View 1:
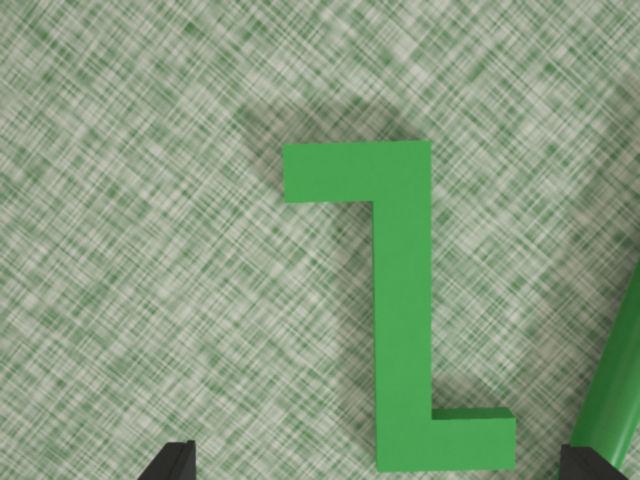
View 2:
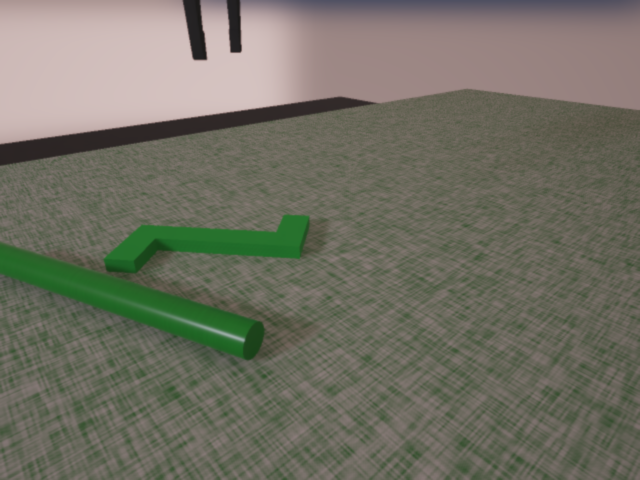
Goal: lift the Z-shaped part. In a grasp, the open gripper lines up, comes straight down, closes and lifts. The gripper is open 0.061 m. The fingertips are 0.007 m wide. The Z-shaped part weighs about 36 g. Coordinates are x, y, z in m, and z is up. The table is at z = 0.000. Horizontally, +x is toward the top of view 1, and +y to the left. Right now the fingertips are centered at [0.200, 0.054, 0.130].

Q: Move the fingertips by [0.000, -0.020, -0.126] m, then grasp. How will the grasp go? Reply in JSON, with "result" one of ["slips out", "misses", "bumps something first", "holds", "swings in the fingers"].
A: {"result": "holds"}

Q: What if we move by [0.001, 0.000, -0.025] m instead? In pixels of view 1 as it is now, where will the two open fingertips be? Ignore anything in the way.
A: [221, 392] and [512, 395]

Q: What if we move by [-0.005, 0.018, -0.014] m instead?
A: [118, 444] and [434, 448]

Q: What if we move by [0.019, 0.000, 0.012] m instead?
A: [175, 377] and [599, 382]
